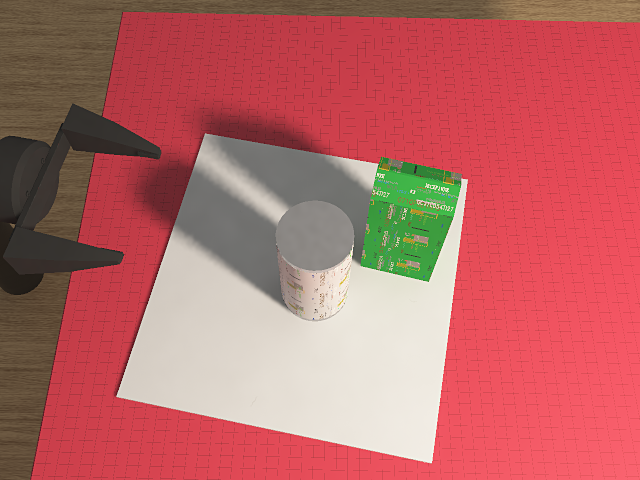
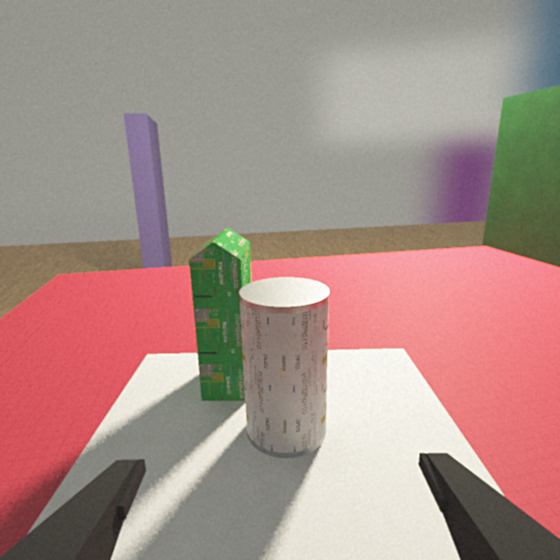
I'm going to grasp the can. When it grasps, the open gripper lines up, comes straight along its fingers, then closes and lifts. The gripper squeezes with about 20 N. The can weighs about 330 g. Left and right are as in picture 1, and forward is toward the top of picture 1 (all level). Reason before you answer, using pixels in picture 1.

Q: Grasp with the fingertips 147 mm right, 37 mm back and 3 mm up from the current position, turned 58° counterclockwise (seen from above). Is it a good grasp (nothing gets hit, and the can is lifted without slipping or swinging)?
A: Open fingertips: (269, 206) and (351, 276)
Their height above the table: 114 mm
Way in: clear.
The fingers overlap it by 29 mm from their tips.
Width at the pads: 64 mm
Once gripped, the pads press on it about 5° from head-on.
Weight: about 330 g
Center of mass: (314, 264)
The pads can hold that.
Answer: Yes.
